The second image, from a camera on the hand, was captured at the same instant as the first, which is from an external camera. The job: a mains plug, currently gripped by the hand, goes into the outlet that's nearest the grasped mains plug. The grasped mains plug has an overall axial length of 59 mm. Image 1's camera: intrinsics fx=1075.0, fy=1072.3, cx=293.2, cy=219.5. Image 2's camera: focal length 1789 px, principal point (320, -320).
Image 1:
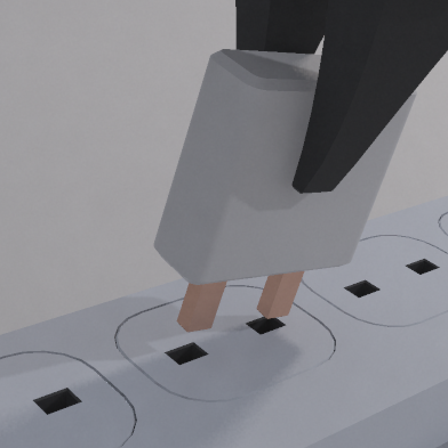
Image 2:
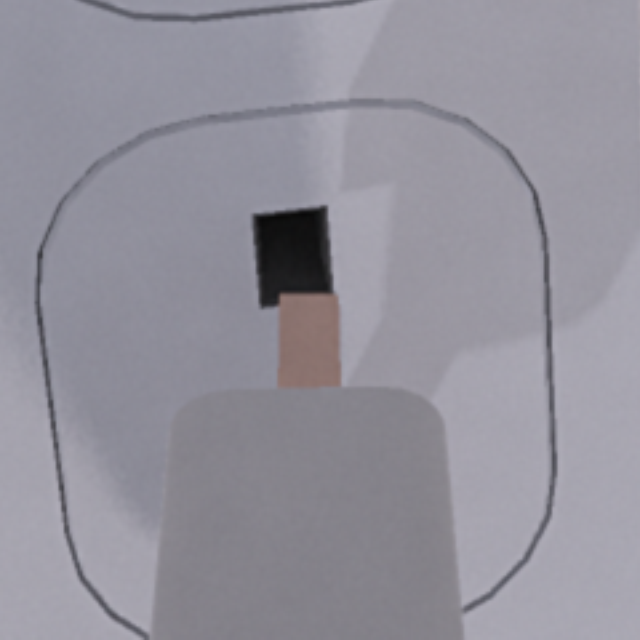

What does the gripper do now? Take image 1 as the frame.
Tilt the mains plug's back end 11° to the left, pivoting on its tip. Turn it 2° anticlockwise, as seen from its back end. Move the mains plug 1 mm to the left and 1 mm nearer to the camera. Then slide it straight in.
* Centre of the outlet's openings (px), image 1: (227, 338)
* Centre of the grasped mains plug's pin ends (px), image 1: (233, 320)
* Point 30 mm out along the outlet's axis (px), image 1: (242, 215)
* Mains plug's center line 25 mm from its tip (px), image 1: (268, 220)
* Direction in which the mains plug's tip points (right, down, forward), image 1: [-0.31, 0.86, 0.41]
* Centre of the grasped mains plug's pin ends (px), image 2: (314, 444)
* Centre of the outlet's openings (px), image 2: (304, 390)
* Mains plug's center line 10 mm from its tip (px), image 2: (314, 566)
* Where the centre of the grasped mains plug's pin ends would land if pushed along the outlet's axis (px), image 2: (308, 406)
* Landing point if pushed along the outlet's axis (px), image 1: (231, 336)

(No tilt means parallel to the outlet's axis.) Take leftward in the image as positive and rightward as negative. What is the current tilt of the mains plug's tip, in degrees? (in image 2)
-6°

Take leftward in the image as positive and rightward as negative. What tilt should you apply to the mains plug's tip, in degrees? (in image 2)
6°
